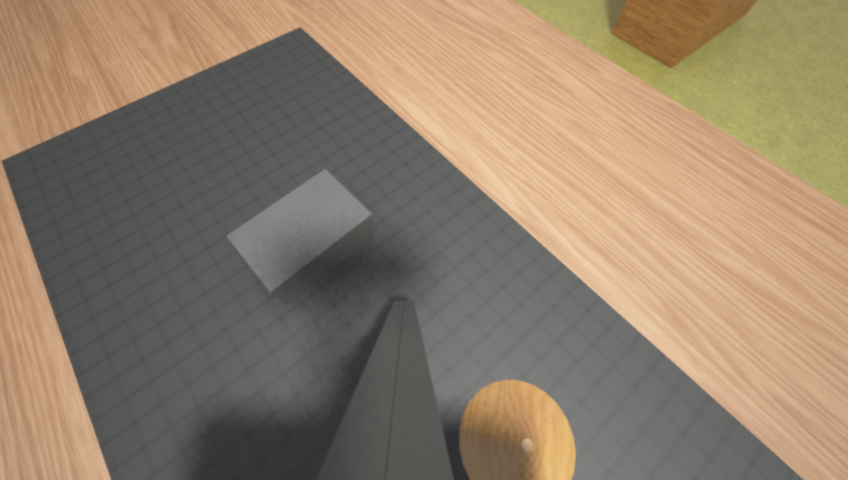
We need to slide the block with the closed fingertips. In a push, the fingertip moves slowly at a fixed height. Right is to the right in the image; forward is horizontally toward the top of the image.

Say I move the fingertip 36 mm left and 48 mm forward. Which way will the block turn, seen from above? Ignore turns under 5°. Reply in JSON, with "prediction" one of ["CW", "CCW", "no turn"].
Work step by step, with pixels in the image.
The push goes from (404, 312) to (342, 226).
In the image, it goes mostly up.
The center of mass is at (306, 234).
The push's line passes right of the center of mass.
Pushing up, right of the center of mass, turns it counterclockwise.
Answer: {"prediction": "CCW"}

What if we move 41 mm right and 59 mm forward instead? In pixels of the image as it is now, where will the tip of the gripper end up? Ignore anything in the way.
(479, 209)

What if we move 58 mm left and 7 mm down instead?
(291, 316)
